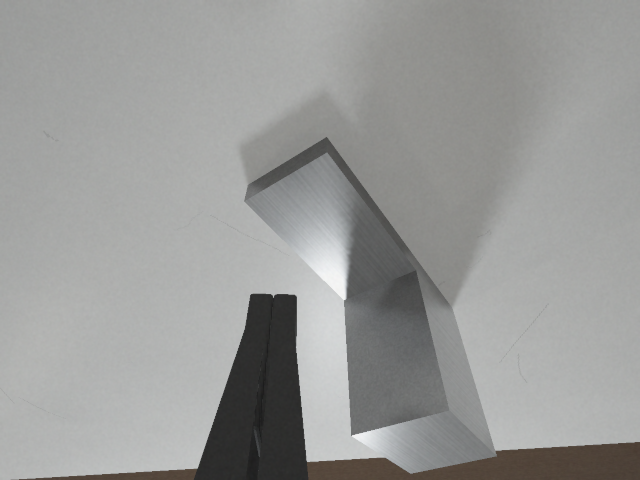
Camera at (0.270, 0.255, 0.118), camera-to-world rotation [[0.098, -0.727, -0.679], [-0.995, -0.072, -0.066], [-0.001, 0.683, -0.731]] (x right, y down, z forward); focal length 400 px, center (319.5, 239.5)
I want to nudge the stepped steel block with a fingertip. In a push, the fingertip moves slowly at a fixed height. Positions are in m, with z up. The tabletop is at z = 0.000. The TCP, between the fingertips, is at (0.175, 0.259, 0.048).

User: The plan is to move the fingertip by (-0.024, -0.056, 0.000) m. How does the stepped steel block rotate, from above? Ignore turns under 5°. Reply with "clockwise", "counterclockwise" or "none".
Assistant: clockwise
